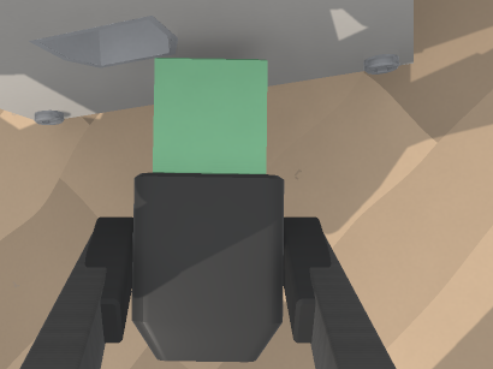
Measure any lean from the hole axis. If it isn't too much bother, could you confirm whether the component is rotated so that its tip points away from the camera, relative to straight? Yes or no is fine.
No
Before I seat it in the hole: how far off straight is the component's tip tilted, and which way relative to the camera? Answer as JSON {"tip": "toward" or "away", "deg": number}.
{"tip": "toward", "deg": 2}
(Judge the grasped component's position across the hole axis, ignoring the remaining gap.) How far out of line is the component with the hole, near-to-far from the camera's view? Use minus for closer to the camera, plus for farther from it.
+5.0 mm
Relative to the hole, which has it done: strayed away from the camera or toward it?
away
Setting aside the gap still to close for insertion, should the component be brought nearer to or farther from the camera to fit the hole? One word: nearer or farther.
nearer
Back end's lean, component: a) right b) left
b
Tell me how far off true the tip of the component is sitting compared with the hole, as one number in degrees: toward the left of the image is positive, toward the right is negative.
-5°
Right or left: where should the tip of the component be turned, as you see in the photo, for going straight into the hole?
left
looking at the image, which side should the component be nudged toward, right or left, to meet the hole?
left
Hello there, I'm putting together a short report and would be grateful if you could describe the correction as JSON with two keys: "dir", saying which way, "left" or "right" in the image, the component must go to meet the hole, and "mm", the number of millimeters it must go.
{"dir": "left", "mm": 14.5}
